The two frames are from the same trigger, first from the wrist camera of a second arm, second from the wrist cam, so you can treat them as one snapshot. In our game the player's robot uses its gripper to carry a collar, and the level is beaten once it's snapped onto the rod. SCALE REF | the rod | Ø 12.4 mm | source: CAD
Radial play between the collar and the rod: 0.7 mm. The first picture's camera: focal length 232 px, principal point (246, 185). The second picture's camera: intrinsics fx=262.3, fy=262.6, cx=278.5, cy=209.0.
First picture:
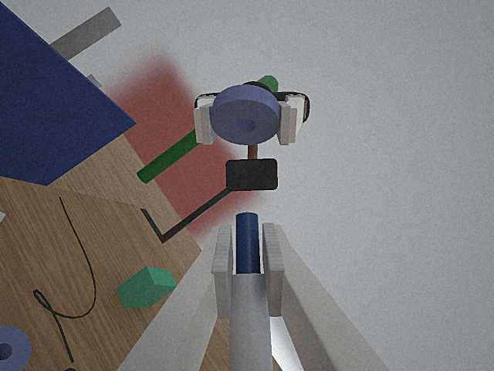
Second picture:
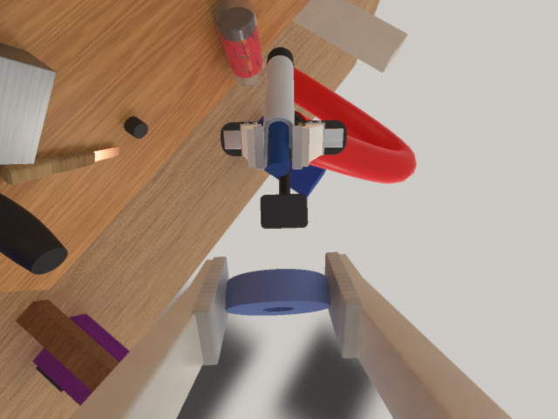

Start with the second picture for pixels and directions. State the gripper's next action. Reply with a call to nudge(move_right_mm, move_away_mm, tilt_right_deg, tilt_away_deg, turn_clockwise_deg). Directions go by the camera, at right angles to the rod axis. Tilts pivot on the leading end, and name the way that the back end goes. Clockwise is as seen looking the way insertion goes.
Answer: nudge(-0.8, -3.5, -3, 0, 0)
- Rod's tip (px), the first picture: (246, 215)
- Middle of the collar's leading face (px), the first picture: (245, 125)
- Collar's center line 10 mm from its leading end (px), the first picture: (245, 113)
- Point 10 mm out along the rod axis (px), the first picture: (246, 199)
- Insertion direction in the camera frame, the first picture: [0.03, 0.90, -0.43]
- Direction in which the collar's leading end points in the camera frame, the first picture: [-0.03, 0.91, -0.42]
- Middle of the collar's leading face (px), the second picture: (277, 282)
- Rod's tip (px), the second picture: (277, 169)
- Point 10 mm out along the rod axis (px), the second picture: (277, 185)
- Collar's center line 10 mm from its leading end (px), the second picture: (278, 305)
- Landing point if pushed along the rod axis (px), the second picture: (279, 173)
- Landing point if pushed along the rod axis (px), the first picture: (247, 213)
